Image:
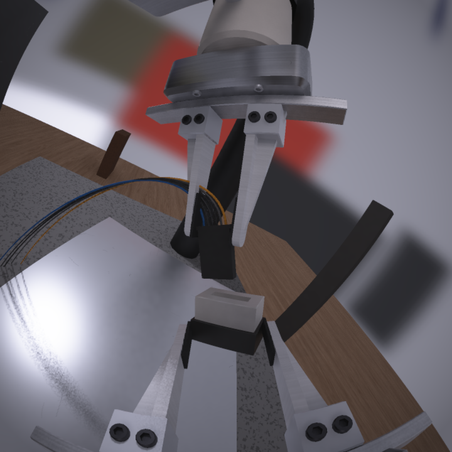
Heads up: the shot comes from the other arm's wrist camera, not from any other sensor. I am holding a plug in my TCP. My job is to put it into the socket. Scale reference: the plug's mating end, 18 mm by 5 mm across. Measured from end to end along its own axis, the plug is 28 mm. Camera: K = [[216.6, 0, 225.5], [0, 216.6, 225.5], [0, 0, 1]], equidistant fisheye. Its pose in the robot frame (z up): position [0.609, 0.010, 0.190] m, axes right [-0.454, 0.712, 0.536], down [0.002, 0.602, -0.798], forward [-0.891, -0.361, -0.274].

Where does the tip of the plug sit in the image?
x=218, y=278

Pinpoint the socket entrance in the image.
x=230, y=296

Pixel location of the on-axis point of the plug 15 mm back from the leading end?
x=216, y=250

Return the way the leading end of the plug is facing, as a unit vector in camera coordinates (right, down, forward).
[0.07, 1.00, 0.01]

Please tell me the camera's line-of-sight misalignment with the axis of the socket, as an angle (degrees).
69.7

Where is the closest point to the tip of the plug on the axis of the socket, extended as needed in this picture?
x=231, y=286

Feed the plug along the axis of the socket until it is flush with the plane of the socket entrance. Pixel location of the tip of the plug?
x=218, y=287

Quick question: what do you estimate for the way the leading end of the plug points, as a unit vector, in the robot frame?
[-0.04, 0.65, -0.76]

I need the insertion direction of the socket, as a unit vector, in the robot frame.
[0.00, 0.55, -0.83]

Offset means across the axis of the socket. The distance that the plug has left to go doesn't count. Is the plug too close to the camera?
No.

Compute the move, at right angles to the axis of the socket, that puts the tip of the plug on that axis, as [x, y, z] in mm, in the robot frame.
[9.3, 9.9, 6.5]

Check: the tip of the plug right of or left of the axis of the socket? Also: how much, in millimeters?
6.5 mm left

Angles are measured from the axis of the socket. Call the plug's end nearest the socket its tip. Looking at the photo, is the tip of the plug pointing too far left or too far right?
It's pointing too far right.

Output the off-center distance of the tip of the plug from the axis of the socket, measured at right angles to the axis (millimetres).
15.0
